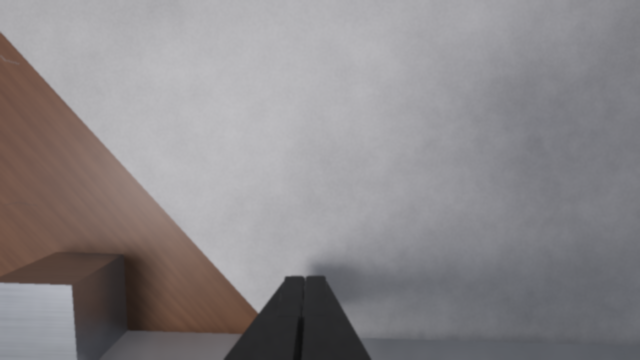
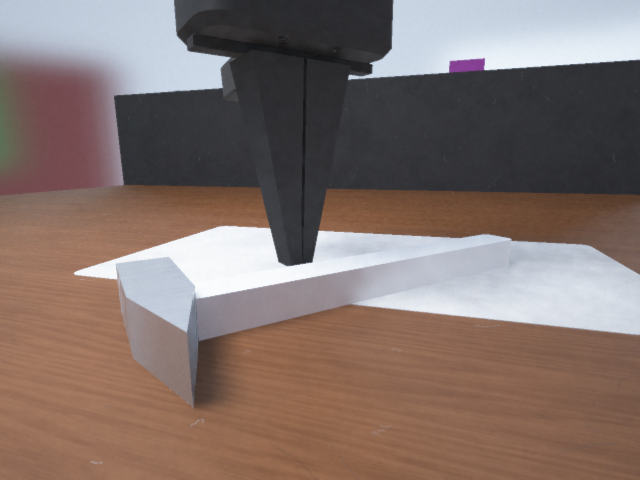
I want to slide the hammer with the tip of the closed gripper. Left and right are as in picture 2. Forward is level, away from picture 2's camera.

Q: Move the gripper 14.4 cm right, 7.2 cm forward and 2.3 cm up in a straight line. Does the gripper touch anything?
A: No.
